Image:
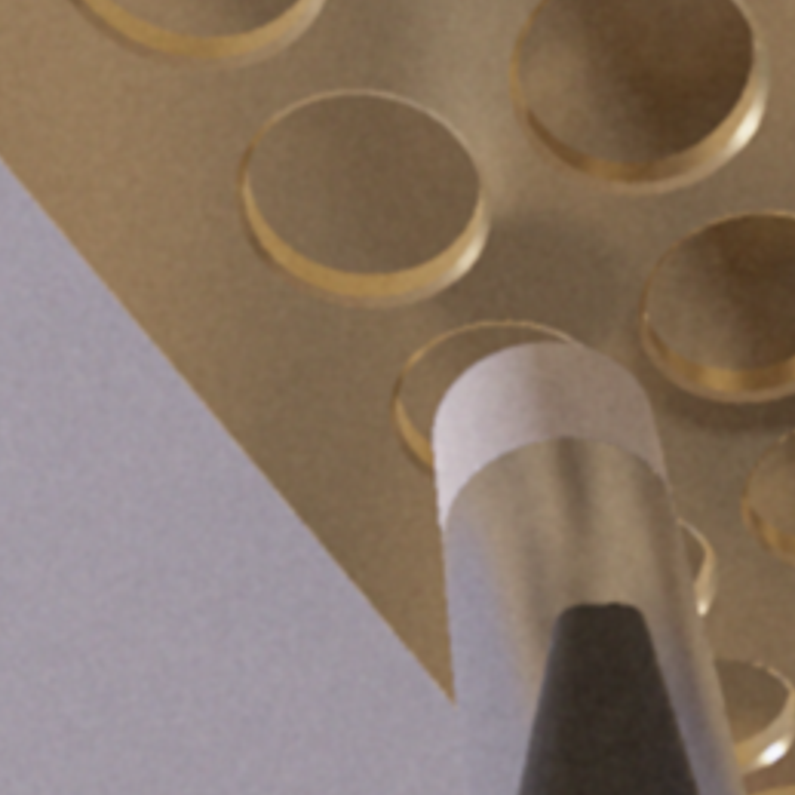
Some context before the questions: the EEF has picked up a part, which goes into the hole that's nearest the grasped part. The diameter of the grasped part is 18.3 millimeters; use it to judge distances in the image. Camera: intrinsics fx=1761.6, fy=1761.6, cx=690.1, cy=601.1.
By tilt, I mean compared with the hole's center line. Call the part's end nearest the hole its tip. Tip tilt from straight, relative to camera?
4° away from the camera.
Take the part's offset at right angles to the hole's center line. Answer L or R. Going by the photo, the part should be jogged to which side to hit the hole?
L
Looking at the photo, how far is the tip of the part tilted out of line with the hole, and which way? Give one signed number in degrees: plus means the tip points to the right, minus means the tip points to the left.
-3°
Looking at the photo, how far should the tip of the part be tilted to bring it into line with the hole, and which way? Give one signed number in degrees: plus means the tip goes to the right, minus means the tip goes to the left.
3°
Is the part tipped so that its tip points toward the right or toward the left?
Its tip points toward the left.
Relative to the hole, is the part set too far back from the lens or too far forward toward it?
Too far forward toward the lens, 5.8 mm.
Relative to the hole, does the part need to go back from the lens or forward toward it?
Back from the lens, 5.8 mm.
